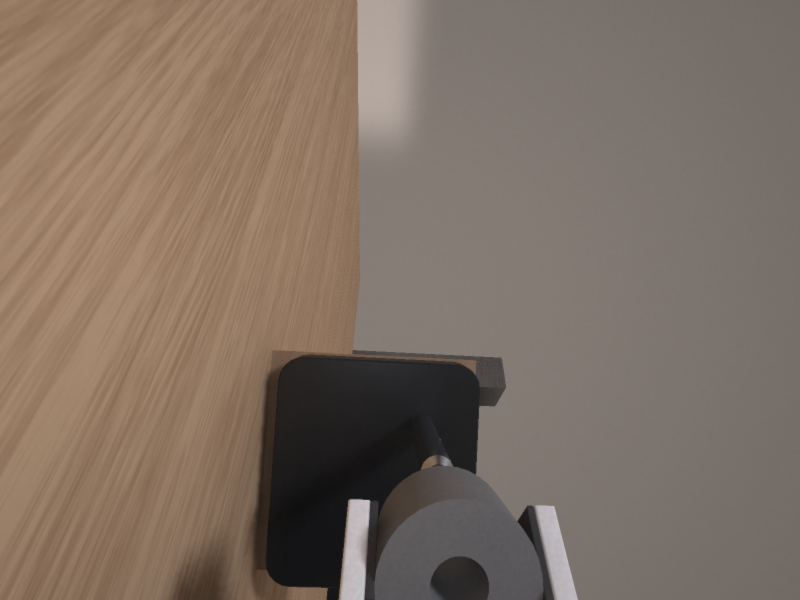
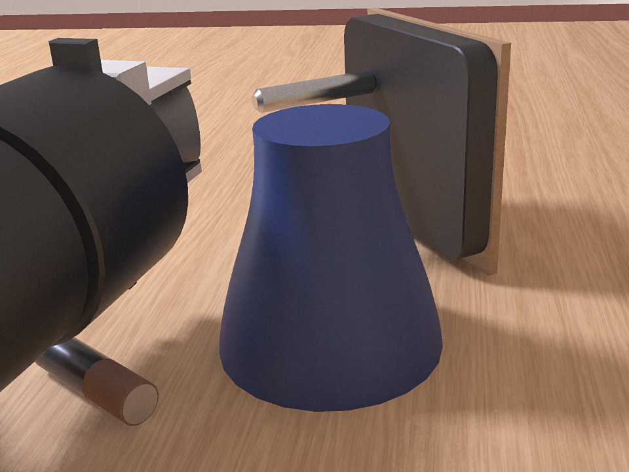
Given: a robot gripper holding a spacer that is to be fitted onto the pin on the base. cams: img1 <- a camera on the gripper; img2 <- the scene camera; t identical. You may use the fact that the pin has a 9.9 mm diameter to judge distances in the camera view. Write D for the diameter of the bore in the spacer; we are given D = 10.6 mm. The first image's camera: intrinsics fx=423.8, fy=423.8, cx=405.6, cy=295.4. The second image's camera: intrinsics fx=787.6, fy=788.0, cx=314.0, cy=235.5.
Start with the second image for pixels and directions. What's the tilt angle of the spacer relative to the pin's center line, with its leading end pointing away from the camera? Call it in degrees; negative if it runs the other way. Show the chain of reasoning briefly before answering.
If it were straight, the spacer would be seen about 74° from end-on
It's seen about 78° from end-on
Its rear end leans 78 - 74 = 4° away from the camera, so its leading end points toward the camera
=> -4
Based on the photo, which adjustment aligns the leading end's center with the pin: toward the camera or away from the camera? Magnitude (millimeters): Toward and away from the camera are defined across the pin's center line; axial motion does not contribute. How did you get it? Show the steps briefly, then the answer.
The second image: leading end at (189, 122), pin at (254, 101)
The first image: leading end at (443, 534), pin at (438, 474)
Let g be the gap along the axis, d the offset away from the second image's camera, and s the offset downward in the second image
s ≈ 3.3 mm
In the second image it looks 26.3 mm out along the axis: 0.94 g + 0.35 d = 26.3
In the first image it looks 12.0 mm out along the axis: 0.36 g - 0.93 d - 0.1 s = 12.0
Solving: g = 28.8 mm, d = -2.1 mm
=> away, 2.1 mm
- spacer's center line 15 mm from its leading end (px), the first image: (454, 570)
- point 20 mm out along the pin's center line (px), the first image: (449, 504)
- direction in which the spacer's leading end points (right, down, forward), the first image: [-0.06, 0.11, 0.99]
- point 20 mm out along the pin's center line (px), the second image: (207, 110)
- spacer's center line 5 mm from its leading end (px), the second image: (177, 124)
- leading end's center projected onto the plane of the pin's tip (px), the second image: (257, 109)
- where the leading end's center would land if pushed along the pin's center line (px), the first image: (428, 484)
